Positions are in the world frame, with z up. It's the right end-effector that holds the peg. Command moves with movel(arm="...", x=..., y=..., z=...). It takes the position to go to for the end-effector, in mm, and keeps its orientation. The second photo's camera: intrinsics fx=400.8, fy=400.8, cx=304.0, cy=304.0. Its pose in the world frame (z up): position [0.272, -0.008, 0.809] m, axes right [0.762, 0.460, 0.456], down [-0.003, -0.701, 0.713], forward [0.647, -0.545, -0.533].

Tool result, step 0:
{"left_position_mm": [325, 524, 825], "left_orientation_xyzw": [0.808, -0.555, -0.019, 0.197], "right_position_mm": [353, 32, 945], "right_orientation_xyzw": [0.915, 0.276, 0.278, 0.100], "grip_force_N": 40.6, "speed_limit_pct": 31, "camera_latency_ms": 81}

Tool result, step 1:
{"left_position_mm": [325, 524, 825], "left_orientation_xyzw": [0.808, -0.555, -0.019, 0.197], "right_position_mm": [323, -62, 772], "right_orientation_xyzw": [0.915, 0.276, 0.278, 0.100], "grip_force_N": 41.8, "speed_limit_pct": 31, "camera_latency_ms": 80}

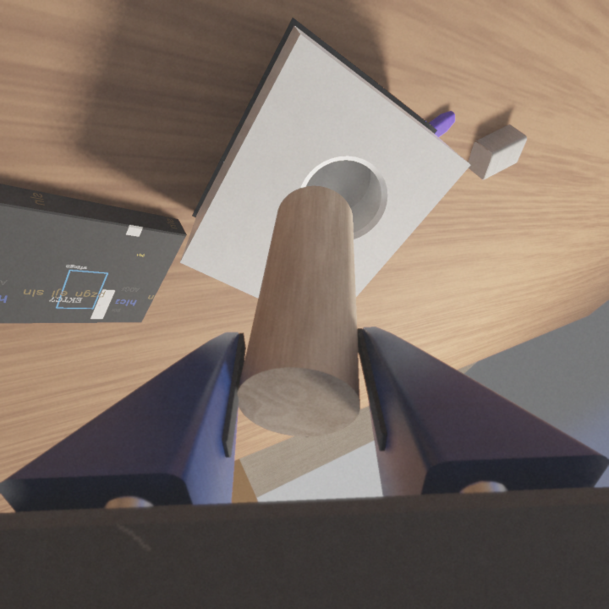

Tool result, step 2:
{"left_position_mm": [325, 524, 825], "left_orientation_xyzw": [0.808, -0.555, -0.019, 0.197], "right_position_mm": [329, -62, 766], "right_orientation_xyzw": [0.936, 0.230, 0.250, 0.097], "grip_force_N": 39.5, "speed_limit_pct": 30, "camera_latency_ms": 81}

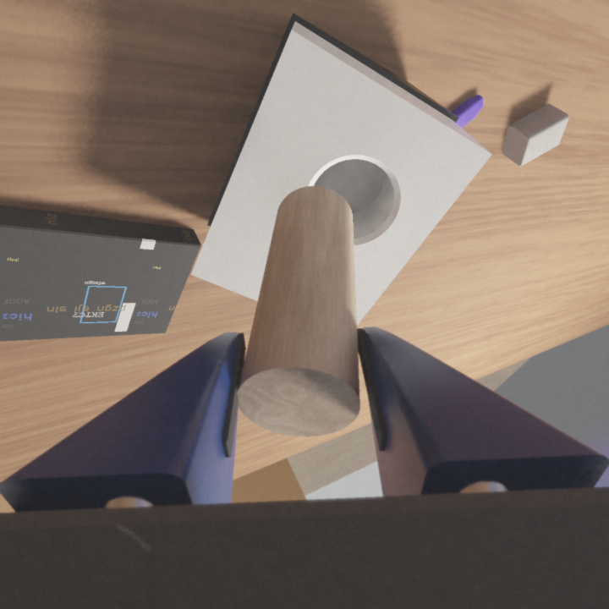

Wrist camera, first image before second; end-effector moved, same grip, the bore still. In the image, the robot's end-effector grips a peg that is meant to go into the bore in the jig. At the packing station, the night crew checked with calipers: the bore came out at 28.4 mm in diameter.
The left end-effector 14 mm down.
movel(arm="left", x=325, y=524, z=811)
